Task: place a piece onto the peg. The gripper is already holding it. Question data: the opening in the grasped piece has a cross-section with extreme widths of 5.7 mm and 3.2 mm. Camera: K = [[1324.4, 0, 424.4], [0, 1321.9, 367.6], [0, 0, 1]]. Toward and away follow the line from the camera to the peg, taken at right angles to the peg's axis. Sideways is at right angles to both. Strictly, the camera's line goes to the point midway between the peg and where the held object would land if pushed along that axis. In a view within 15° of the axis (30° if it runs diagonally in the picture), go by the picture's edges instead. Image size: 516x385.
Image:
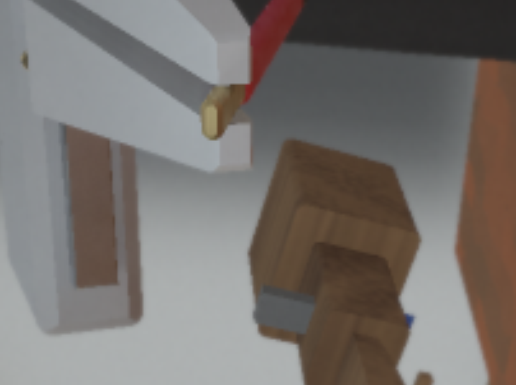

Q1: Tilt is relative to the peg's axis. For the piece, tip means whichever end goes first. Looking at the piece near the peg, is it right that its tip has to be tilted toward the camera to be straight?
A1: No
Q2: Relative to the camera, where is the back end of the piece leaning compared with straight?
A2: Away from the camera
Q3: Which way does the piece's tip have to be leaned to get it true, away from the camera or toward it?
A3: Away
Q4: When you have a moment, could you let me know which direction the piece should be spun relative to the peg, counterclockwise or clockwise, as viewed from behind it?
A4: Counterclockwise
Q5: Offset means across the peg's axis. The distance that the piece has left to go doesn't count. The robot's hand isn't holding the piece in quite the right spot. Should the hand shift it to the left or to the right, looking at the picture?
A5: It should shift it to the left.
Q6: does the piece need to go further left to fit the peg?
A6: yes
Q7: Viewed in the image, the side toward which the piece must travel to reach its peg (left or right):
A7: Left
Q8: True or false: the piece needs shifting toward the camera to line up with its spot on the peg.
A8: True
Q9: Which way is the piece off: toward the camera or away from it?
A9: Away from the camera, 3 mm.
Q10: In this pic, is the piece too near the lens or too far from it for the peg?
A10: Too far
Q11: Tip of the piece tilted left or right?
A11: Left
